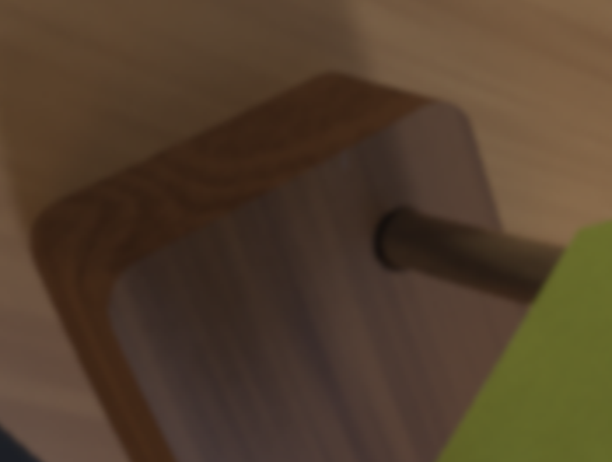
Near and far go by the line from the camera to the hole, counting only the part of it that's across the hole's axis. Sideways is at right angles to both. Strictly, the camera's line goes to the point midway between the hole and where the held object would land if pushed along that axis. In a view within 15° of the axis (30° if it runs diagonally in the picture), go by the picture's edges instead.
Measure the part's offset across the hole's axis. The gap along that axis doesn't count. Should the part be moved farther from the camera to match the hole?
Yes
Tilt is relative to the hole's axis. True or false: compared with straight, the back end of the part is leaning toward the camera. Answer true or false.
true
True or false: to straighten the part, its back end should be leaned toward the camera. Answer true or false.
false
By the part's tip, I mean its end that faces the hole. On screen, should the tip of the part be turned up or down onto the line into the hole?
up
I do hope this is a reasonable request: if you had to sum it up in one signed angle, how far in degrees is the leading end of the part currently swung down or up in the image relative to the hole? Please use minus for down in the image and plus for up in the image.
-3°
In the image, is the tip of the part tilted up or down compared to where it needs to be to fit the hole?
down
